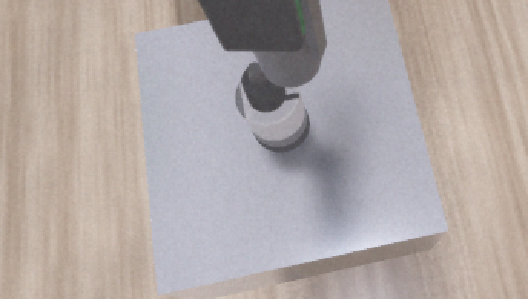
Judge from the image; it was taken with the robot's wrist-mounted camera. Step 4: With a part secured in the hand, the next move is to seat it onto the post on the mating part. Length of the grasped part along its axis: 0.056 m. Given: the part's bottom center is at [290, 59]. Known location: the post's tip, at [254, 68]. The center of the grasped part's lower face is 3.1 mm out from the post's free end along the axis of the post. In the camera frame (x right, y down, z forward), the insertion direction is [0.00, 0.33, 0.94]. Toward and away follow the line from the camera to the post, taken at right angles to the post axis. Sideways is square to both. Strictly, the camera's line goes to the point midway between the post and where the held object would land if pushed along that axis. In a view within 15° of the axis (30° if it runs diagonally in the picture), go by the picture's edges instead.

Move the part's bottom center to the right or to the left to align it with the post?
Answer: left
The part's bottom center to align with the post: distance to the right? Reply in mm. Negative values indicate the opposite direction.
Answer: -10.1
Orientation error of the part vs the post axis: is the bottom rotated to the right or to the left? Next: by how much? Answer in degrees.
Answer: 1 degree right
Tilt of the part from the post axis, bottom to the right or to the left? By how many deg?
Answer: 1 degree right
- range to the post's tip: 15.5 cm
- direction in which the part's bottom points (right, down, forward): [0.00, 0.28, 0.96]
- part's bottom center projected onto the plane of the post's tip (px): [292, 64]
